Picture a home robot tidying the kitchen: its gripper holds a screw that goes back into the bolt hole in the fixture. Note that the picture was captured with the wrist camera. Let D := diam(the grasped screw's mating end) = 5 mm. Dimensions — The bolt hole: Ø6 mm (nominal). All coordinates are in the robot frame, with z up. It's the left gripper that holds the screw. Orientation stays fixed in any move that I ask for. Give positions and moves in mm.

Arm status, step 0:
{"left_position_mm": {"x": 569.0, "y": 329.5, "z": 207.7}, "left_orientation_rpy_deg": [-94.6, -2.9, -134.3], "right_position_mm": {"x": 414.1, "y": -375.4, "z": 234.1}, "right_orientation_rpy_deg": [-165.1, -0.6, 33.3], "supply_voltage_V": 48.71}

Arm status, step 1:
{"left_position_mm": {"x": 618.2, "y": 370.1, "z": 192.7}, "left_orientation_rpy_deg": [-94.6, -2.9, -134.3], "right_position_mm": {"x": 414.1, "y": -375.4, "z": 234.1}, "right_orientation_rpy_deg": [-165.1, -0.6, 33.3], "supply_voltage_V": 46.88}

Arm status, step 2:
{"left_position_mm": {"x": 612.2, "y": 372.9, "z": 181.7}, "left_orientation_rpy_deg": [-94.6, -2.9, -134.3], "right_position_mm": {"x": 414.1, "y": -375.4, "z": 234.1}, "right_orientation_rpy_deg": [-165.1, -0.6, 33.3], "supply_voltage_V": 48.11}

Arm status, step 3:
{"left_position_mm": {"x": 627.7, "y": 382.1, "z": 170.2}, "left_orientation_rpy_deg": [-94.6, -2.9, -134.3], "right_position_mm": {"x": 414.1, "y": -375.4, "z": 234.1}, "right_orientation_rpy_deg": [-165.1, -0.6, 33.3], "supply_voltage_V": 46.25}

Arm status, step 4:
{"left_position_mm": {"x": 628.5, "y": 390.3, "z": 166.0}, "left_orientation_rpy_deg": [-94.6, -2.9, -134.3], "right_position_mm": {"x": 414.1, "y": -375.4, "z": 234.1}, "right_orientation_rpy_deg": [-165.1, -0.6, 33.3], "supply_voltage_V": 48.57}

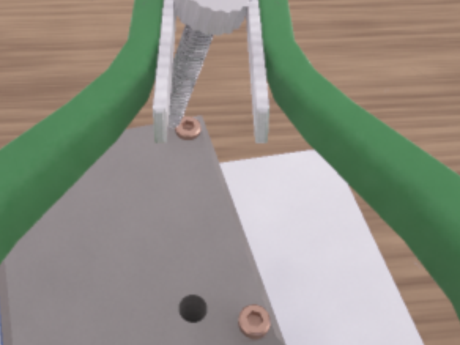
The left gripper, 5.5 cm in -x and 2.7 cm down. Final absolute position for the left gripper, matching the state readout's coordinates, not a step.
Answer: {"x": 573.5, "y": 390.3, "z": 139.0}
